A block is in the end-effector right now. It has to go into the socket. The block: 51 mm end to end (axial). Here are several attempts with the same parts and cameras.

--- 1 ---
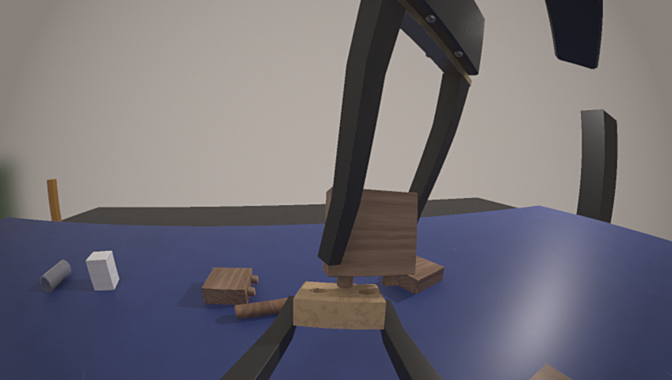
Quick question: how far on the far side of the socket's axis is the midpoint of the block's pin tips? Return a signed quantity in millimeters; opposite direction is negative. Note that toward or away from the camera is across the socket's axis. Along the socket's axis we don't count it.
3.6

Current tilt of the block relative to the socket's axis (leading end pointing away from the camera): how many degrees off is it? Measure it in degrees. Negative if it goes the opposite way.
-1.1

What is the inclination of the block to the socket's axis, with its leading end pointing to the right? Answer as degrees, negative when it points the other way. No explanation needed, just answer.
-0.1
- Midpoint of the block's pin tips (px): (368, 285)
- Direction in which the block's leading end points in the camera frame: [-0.04, 0.99, -0.16]
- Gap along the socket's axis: 3.0 mm

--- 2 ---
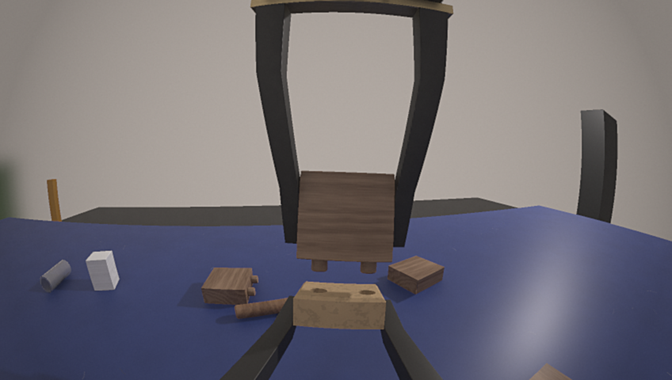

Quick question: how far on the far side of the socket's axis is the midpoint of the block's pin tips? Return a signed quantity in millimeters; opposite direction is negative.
0.0

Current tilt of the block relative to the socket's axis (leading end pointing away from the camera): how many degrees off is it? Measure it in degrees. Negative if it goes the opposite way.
0.0

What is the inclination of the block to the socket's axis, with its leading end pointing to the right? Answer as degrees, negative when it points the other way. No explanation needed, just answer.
0.0
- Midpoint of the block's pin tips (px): (343, 271)
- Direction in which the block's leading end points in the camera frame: [-0.04, 0.99, -0.14]
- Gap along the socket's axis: 11.0 mm

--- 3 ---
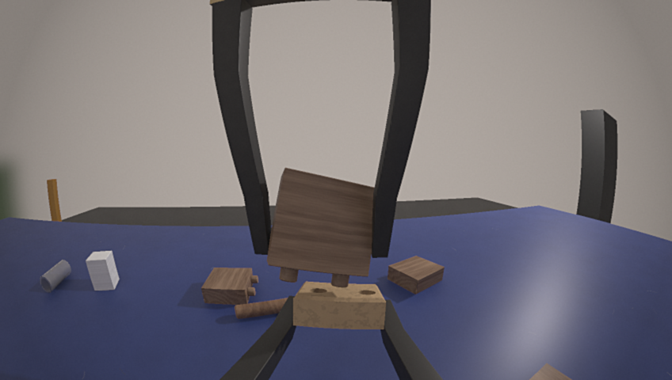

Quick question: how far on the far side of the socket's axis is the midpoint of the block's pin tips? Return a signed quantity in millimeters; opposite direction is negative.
-11.0

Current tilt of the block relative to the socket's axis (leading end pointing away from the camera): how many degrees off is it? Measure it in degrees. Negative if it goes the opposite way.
-5.3

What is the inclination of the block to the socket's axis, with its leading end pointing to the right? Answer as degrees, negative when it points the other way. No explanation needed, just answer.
-5.6
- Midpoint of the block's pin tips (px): (314, 283)
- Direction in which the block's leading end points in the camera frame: [-0.14, 0.96, -0.23]
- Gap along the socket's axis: 6.5 mm

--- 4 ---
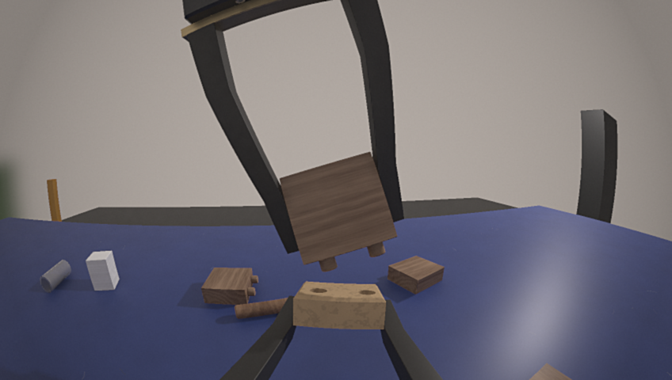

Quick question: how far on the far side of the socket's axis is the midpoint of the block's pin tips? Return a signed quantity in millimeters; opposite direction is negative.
-2.5

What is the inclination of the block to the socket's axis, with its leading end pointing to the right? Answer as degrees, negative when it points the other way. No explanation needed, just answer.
18.9
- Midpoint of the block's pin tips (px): (354, 262)
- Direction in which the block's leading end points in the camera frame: [0.29, 0.95, -0.13]
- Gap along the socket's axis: 16.6 mm

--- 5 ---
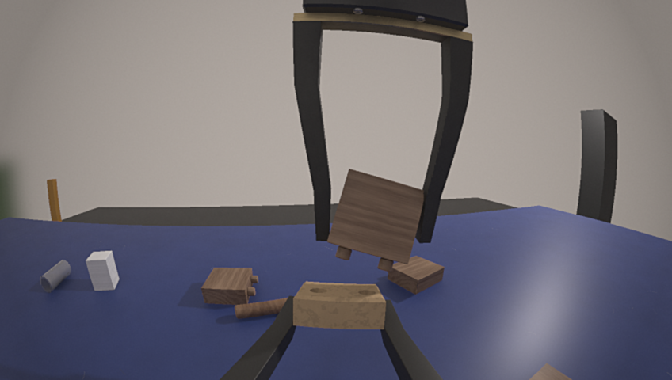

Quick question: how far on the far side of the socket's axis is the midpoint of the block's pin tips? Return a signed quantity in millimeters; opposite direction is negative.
15.7

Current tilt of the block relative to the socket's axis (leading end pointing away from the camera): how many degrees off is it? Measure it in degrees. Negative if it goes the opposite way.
-5.7

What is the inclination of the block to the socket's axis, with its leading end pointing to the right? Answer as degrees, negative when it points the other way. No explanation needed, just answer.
-13.8
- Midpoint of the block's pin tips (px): (363, 264)
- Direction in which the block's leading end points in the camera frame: [-0.28, 0.94, -0.21]
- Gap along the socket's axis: 12.7 mm

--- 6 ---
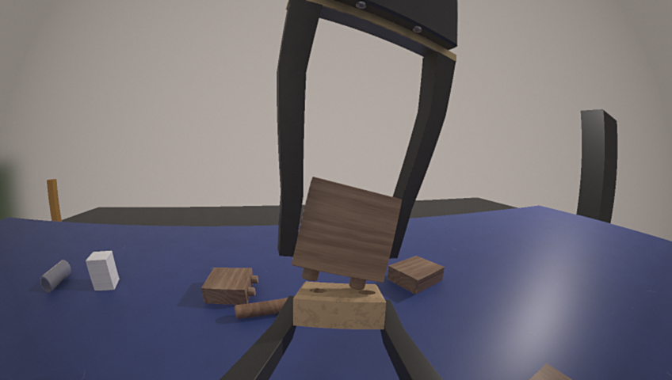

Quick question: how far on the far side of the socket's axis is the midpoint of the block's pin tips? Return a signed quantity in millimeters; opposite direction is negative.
0.1

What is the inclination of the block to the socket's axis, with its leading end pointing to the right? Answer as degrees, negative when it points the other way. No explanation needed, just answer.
-10.8
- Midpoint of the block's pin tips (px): (333, 283)
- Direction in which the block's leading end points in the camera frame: [-0.23, 0.96, -0.13]
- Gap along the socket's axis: 4.3 mm

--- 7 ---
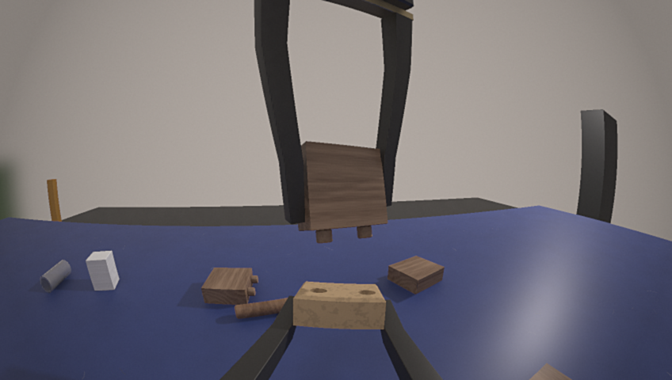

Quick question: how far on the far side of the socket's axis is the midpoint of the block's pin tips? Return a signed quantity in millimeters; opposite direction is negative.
6.1

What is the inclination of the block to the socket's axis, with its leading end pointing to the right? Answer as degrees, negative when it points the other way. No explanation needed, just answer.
6.8
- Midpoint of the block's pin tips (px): (345, 240)
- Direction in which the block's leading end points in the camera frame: [0.08, 0.99, -0.14]
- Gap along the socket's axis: 27.6 mm

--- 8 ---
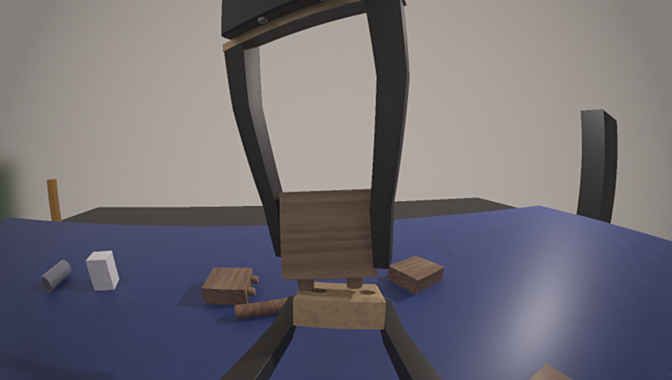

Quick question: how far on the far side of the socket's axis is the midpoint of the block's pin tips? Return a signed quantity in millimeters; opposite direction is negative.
0.1

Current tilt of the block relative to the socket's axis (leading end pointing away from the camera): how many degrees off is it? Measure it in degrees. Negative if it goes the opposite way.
-0.9

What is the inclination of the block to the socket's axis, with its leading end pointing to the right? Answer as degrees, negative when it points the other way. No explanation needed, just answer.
4.7
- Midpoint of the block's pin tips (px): (330, 288)
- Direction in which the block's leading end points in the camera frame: [0.04, 0.99, -0.15]
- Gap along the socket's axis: 1.5 mm
